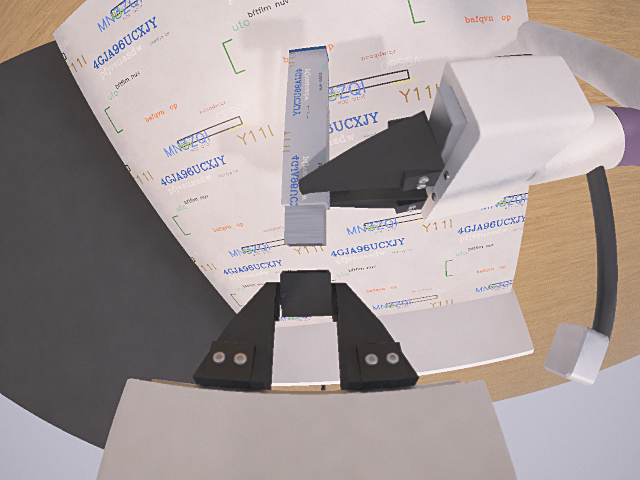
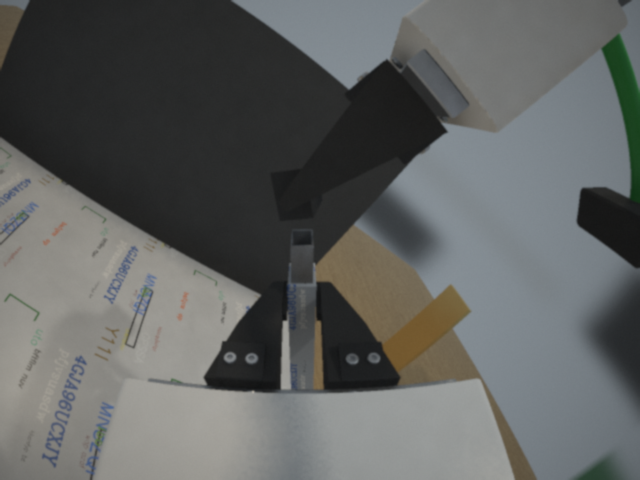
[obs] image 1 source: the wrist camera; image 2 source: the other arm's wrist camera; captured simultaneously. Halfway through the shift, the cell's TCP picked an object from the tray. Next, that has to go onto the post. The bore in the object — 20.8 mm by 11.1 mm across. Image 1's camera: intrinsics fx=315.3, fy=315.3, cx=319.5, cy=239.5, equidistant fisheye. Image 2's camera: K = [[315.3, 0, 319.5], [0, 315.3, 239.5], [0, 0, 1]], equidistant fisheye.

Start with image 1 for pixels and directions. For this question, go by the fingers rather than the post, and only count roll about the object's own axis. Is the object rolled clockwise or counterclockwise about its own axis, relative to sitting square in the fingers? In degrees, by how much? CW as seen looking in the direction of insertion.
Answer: 0 degrees

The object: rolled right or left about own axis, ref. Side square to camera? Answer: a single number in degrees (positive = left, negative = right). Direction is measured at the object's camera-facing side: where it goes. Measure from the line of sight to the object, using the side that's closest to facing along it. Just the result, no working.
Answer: 0

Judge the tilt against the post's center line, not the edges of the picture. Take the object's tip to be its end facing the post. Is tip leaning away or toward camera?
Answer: toward

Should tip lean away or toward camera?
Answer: away

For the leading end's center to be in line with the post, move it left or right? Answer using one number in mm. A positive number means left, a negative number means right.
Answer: 0.0

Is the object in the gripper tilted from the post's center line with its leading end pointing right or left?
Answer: Left

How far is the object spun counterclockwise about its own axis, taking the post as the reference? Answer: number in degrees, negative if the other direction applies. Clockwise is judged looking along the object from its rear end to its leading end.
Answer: -12
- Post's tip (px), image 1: (305, 244)
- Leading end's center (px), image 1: (305, 271)
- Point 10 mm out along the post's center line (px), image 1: (305, 264)
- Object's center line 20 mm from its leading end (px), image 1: (306, 310)
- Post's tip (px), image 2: (302, 237)
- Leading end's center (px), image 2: (302, 210)
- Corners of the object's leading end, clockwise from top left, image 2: (293, 203), (322, 200), (313, 218), (279, 221)
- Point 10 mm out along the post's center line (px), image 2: (302, 217)
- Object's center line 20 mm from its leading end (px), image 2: (295, 168)
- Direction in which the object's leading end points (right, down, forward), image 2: [0.15, 0.90, 0.40]
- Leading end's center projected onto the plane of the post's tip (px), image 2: (302, 237)
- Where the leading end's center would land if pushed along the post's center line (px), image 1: (305, 244)
